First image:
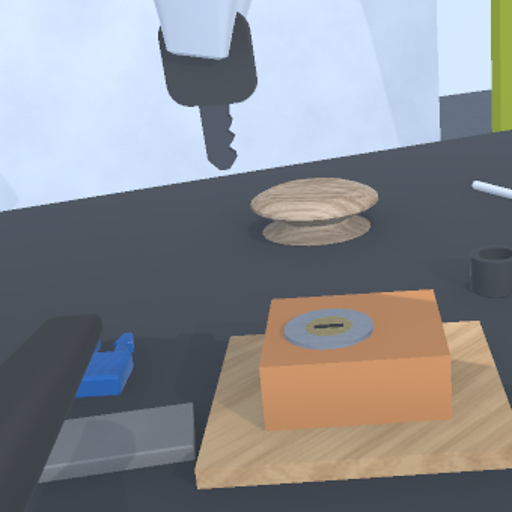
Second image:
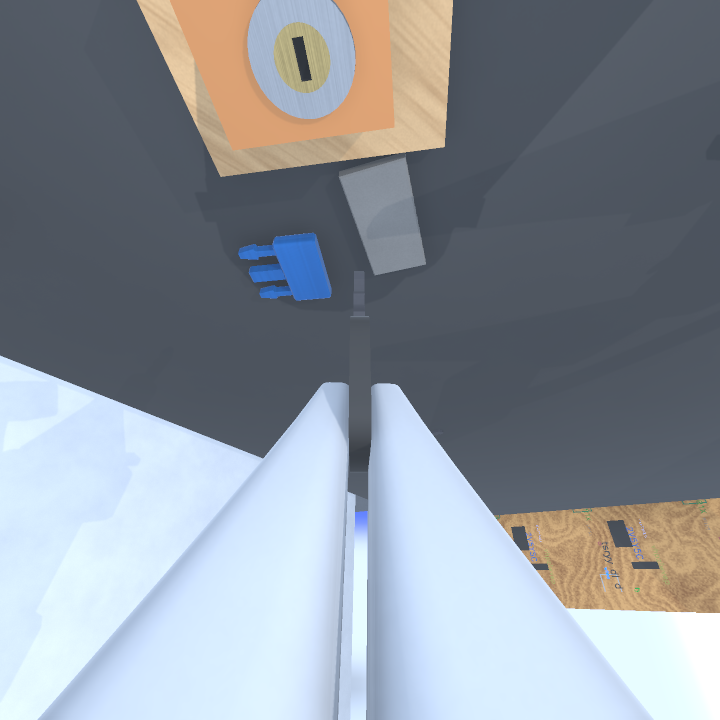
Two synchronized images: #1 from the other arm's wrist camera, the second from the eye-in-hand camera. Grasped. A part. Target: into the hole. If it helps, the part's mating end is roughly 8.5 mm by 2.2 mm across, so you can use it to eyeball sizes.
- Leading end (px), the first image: (225, 168)
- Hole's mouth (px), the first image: (328, 326)
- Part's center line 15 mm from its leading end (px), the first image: (217, 115)
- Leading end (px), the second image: (358, 274)
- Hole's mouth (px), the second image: (302, 59)
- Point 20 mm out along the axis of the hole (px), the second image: (292, 92)
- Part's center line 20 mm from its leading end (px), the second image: (359, 349)
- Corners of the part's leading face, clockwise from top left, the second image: (353, 270), (364, 270), (363, 278), (354, 278)
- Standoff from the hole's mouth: 54.2 mm
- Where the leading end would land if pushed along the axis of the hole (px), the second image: (362, 151)
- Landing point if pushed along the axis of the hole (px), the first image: (244, 348)
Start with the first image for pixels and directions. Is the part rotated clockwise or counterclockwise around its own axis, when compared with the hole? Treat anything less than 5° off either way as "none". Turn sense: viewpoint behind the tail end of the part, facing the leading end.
Clockwise
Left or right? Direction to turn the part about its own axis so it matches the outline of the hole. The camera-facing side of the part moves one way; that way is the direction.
Right
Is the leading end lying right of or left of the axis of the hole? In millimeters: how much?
25.5 mm left
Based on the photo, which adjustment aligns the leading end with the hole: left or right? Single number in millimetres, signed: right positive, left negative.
+25.5
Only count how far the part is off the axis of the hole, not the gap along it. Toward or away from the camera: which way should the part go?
Away from the camera
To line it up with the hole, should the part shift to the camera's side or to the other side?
the other side
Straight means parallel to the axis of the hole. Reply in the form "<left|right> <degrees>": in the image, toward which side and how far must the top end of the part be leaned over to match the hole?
right 3
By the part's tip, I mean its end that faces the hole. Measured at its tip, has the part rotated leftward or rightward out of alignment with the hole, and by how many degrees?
Rightward, 3°
